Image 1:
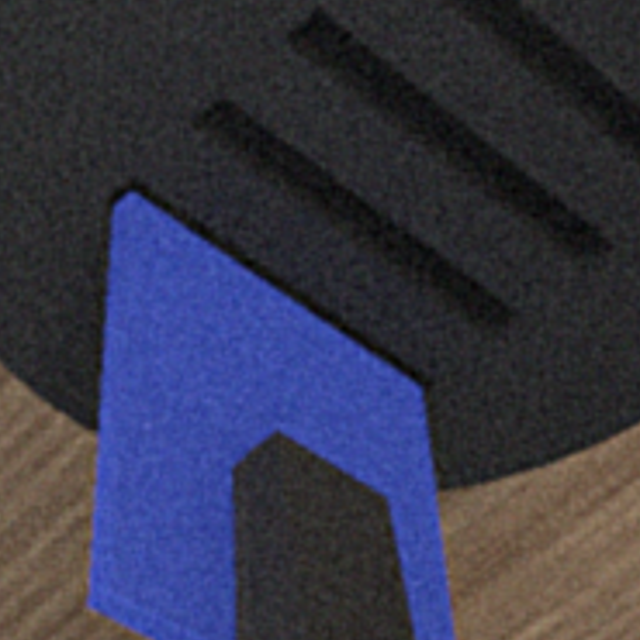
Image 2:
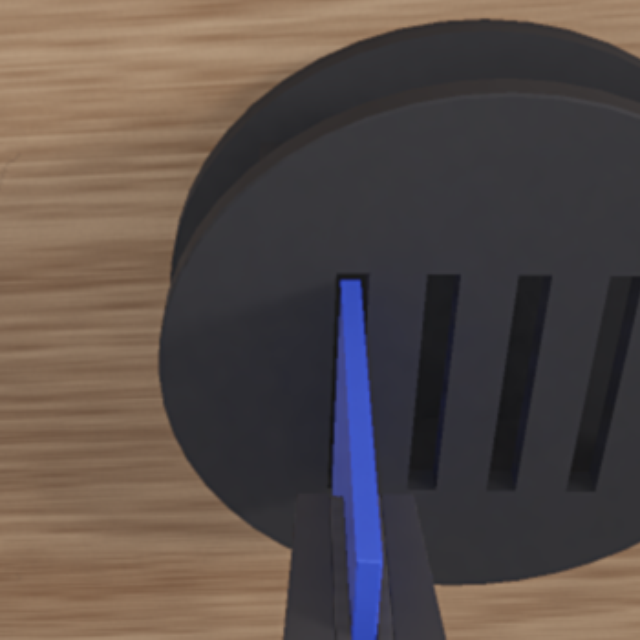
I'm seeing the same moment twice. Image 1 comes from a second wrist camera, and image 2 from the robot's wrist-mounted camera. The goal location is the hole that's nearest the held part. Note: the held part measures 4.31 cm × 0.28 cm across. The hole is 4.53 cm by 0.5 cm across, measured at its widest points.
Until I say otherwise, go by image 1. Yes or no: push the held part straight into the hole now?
Yes. It's lined up and straight, so slide it straight in.
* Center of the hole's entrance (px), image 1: (277, 298)
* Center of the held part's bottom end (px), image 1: (275, 301)
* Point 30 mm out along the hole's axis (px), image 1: (289, 508)
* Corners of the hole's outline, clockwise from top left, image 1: (100, 203), (132, 175), (435, 382), (404, 406)
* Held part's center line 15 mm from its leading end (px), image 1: (280, 400)
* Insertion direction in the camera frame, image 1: [0.02, -0.55, 0.84]
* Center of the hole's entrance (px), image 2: (347, 388)
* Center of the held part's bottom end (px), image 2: (345, 389)
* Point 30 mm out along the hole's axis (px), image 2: (356, 537)
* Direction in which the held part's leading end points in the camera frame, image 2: [0.03, -0.54, 0.84]
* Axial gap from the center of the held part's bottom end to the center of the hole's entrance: 0.2 mm
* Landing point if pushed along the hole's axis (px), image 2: (345, 388)
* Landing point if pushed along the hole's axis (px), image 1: (275, 300)
